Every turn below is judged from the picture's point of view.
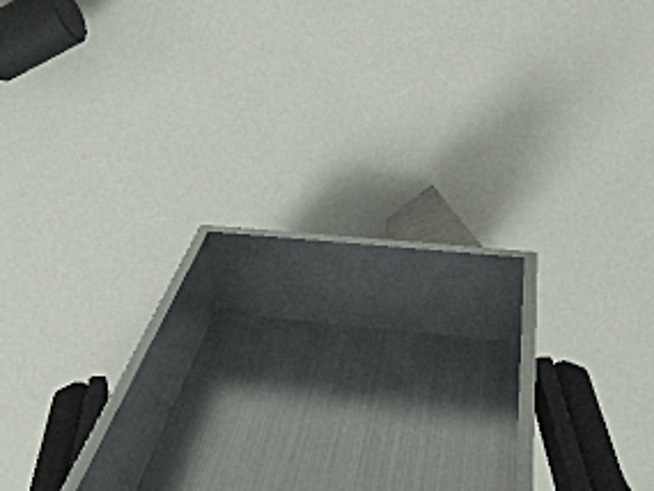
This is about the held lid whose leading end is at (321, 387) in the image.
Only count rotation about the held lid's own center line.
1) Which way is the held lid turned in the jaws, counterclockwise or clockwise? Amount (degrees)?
clockwise, 13°

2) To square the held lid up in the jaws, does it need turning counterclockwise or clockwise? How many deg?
counterclockwise, 13°
